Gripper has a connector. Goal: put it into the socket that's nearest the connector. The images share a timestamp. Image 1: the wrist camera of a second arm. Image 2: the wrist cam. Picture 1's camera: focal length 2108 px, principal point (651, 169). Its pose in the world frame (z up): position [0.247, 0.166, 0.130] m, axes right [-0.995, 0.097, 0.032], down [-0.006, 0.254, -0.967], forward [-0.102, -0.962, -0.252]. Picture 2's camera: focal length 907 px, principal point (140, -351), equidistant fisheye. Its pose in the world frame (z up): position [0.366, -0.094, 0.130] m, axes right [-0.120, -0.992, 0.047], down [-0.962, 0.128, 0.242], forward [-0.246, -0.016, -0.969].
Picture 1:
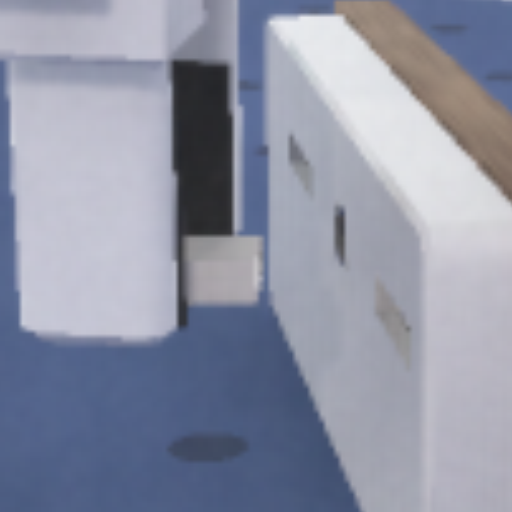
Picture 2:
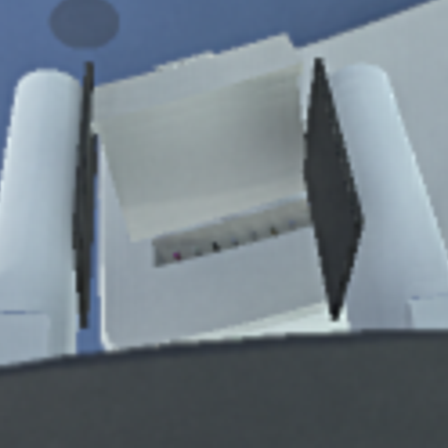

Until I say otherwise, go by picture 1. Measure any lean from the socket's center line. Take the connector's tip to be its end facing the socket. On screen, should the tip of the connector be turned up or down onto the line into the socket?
up
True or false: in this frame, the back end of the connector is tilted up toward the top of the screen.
True
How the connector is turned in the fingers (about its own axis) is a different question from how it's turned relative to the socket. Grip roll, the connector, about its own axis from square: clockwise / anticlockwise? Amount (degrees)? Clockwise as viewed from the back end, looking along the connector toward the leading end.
anticlockwise, 12 deg
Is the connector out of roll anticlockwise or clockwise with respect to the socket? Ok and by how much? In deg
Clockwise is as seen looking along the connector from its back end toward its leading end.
anticlockwise, 9 deg
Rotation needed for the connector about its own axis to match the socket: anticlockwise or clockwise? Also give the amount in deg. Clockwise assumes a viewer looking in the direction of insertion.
clockwise, 9 deg
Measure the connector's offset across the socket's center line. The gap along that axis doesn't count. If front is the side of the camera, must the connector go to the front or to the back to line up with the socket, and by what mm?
To the back, 1 mm.
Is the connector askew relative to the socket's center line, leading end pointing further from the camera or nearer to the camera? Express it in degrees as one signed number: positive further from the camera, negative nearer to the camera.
-9
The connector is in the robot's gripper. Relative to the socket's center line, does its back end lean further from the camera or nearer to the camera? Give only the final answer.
further
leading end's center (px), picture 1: (260, 268)
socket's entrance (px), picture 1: (392, 320)
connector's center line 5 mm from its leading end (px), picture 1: (220, 269)
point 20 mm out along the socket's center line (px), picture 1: (237, 330)
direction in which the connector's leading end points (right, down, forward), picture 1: [0.99, -0.01, 0.15]
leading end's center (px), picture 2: (216, 204)
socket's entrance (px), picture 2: (230, 234)
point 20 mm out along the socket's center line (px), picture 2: (191, 153)
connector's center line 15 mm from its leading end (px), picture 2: (201, 128)
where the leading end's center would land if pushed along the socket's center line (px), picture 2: (248, 269)
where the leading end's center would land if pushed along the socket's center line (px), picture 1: (390, 260)
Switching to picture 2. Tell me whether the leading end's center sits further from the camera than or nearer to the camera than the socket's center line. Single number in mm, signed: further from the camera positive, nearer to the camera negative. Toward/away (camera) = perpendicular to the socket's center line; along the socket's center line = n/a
-8
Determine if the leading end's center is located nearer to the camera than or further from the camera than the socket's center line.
nearer
